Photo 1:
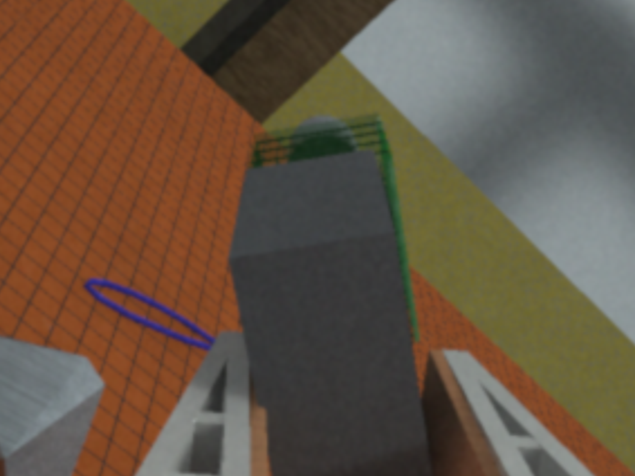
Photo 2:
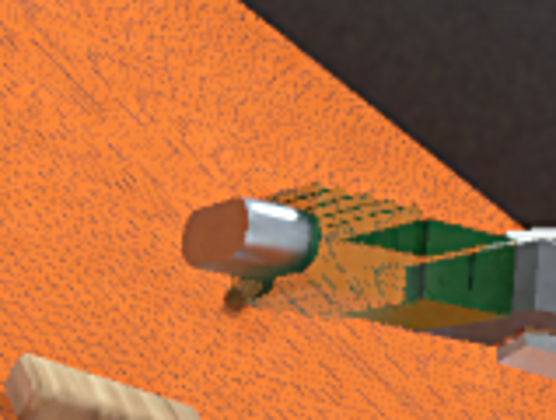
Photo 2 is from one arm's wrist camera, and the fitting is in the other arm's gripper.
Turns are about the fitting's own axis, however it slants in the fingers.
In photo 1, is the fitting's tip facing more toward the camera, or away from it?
away
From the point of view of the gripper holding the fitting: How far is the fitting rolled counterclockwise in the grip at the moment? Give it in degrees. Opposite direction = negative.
+17
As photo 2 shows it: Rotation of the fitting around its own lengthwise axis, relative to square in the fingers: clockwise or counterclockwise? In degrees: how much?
clockwise, 17°
